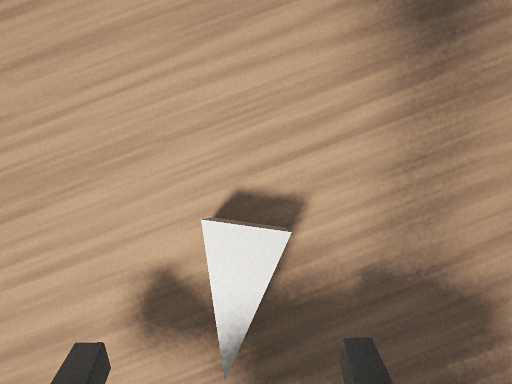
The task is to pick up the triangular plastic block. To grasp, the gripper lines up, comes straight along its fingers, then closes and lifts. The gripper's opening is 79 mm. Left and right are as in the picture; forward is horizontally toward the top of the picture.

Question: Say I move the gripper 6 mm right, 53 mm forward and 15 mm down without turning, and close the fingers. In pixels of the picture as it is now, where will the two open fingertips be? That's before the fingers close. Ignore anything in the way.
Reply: (139, 201) and (346, 198)

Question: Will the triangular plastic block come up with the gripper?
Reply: No.
